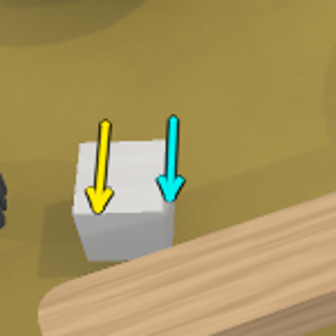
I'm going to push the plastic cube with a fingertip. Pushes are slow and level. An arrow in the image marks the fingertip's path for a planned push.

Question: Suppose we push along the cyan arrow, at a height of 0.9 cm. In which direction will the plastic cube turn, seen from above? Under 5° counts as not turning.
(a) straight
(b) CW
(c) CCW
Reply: b
